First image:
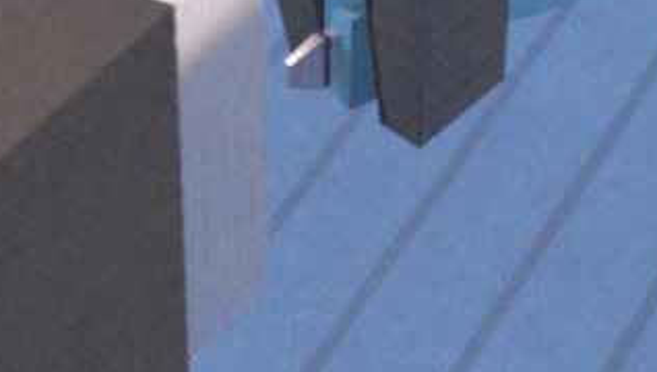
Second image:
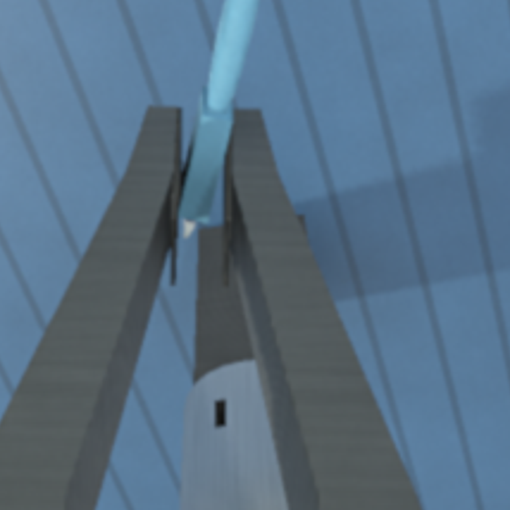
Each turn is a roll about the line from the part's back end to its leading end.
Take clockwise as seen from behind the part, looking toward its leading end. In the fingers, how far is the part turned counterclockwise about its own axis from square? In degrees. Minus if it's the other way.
0
